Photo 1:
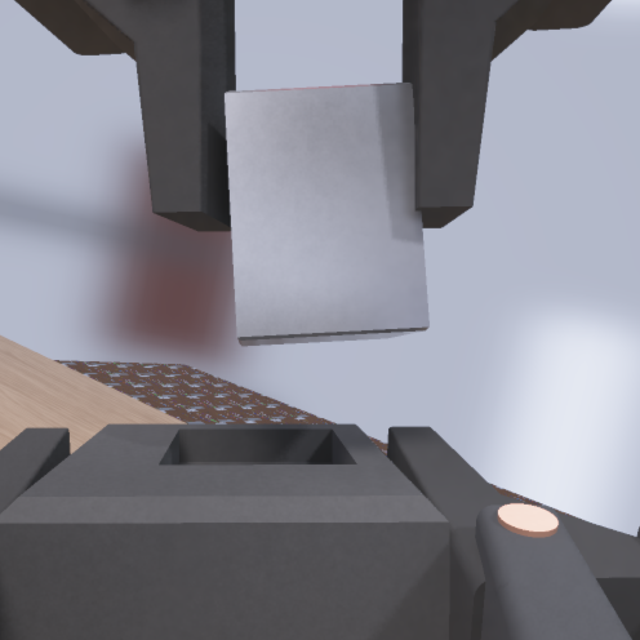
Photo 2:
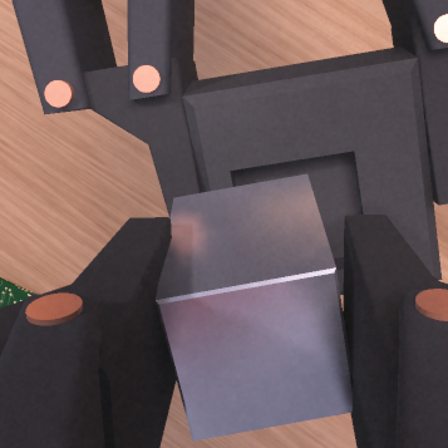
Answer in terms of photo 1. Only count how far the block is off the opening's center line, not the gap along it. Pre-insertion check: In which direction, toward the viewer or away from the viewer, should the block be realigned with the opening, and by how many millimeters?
Away from the viewer, 2 mm
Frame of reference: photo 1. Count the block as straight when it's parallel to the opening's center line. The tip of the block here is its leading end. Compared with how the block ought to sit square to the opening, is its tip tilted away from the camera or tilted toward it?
Toward it
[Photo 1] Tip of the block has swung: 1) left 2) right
2
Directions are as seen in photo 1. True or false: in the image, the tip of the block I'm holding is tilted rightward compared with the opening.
True
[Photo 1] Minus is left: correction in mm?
-8 mm
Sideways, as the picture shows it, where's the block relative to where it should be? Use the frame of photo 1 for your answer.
Too far right
